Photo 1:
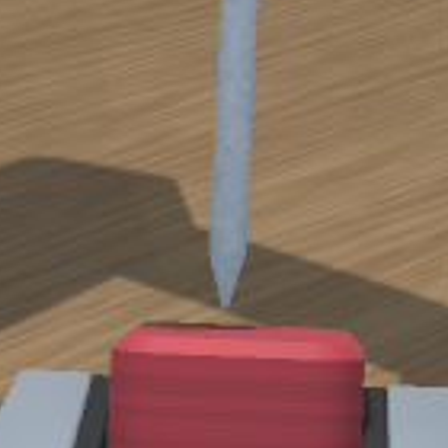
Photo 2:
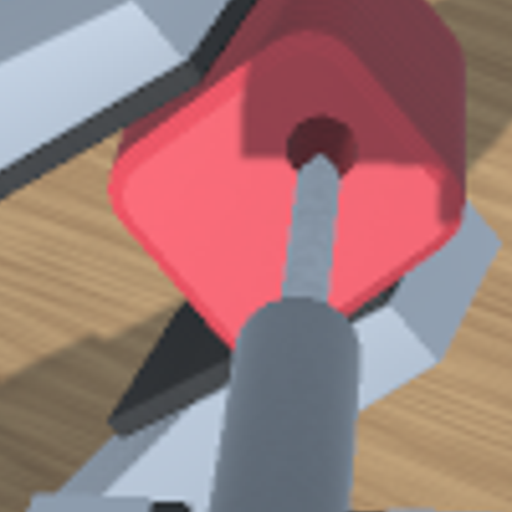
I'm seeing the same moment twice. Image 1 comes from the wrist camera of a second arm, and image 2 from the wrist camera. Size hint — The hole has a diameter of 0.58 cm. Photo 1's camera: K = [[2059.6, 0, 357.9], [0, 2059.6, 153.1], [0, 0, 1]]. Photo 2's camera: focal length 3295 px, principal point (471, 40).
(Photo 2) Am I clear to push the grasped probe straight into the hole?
Yes. It's lined up and straight, so slide it straight in.
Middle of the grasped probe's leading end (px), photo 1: (224, 308)
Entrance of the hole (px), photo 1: (224, 327)
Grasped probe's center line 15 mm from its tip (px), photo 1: (232, 148)
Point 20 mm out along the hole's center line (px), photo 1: (233, 114)
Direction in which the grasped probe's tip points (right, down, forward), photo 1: [-0.04, 1.00, -0.03]
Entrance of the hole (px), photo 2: (322, 149)
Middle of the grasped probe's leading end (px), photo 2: (321, 157)
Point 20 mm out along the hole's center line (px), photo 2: (310, 245)
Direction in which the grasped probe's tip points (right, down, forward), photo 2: [0.00, -0.32, 0.95]
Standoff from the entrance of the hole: 2 mm
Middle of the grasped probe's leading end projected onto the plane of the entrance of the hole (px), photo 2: (322, 149)
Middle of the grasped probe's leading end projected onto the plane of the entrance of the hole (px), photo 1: (224, 327)
